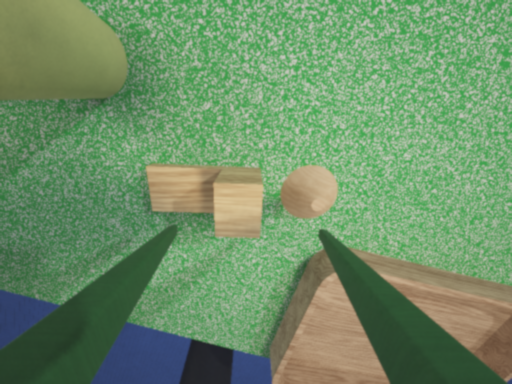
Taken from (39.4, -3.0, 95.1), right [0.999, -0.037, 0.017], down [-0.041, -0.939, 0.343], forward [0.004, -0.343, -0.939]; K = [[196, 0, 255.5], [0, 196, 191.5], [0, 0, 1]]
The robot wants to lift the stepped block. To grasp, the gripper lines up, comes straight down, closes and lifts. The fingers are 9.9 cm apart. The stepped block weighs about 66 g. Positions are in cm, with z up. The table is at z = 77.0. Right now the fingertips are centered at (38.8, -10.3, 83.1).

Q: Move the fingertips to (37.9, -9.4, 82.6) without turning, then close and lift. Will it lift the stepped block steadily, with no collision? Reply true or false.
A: false

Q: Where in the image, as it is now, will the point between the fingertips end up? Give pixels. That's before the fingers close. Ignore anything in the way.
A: (234, 216)

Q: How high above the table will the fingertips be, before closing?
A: 5.6 cm

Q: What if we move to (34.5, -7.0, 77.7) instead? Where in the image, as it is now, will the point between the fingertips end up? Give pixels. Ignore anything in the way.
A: (199, 169)

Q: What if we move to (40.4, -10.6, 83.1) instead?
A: (270, 232)
